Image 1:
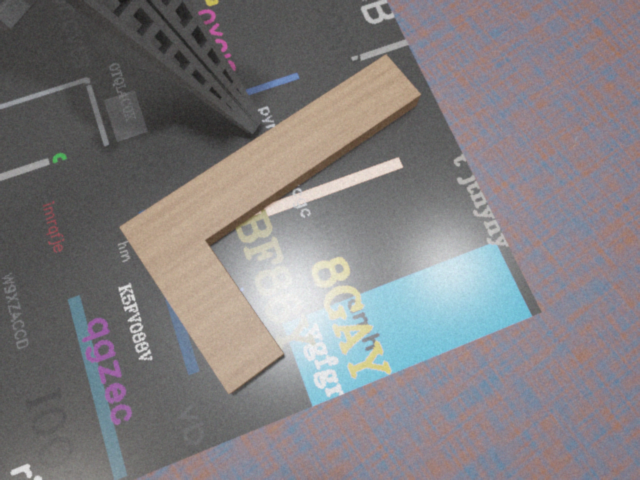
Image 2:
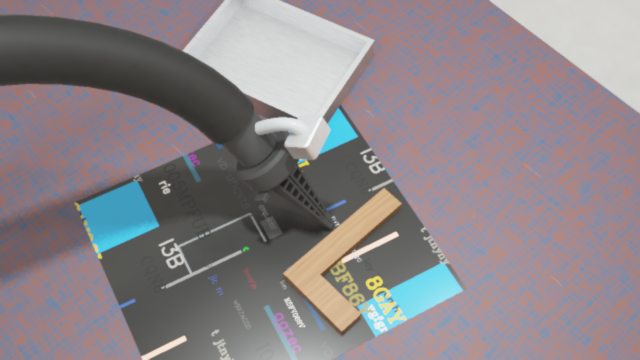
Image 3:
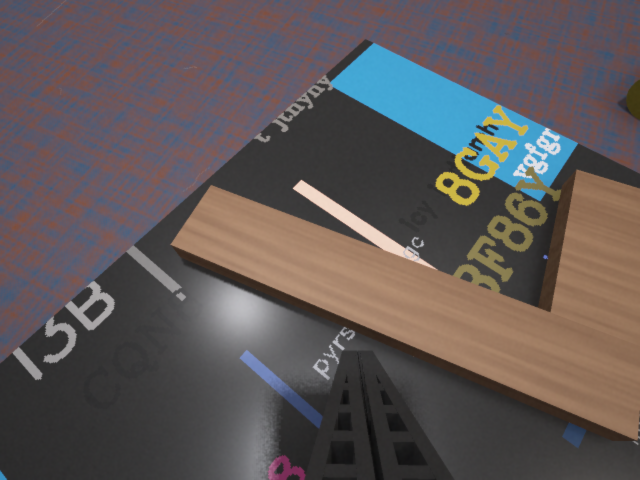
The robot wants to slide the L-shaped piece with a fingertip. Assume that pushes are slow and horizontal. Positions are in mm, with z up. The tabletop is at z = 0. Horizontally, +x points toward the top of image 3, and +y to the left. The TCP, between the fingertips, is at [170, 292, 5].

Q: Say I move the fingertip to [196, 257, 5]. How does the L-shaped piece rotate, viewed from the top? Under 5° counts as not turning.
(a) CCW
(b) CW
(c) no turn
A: c

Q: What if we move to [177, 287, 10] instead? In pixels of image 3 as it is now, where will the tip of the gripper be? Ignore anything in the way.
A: [372, 332]
